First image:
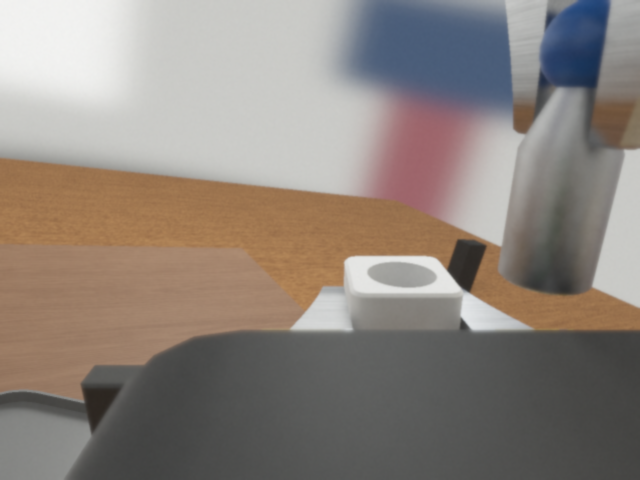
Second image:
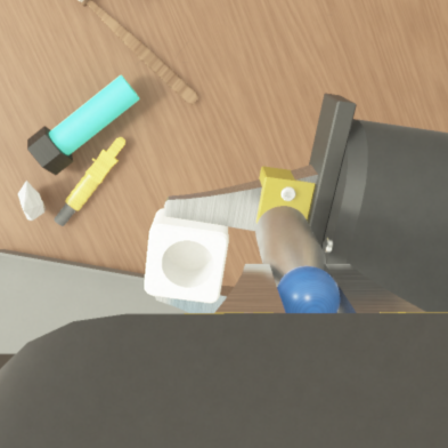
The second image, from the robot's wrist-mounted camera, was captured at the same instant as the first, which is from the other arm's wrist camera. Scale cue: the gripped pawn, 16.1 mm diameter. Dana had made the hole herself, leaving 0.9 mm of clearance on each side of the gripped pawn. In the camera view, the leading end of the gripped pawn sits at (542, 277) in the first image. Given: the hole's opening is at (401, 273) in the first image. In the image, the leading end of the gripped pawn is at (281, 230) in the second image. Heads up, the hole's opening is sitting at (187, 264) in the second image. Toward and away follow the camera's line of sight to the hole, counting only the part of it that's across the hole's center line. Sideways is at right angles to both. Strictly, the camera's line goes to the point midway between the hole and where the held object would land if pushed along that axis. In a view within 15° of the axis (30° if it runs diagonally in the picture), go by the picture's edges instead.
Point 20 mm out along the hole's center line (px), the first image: (406, 198)
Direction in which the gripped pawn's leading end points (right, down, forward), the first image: [-0.01, 0.94, 0.34]
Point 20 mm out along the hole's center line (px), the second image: (182, 294)
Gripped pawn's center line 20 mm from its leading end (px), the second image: (292, 258)
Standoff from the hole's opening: 10.4 mm
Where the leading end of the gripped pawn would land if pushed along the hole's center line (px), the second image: (278, 218)
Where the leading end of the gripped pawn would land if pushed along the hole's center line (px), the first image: (534, 325)
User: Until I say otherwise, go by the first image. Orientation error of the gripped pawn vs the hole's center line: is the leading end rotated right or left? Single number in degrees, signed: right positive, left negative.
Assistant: -1
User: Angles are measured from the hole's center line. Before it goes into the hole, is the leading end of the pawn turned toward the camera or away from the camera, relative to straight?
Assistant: away
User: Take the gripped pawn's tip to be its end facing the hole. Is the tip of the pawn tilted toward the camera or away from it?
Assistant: away
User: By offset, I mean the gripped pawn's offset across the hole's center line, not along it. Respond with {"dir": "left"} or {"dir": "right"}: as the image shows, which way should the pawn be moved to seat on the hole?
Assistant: {"dir": "left"}
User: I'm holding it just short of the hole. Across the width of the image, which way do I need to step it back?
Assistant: To the left.
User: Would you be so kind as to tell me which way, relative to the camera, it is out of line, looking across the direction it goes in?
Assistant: Toward the camera
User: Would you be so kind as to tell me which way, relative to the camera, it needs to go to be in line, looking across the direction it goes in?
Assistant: Away from the camera
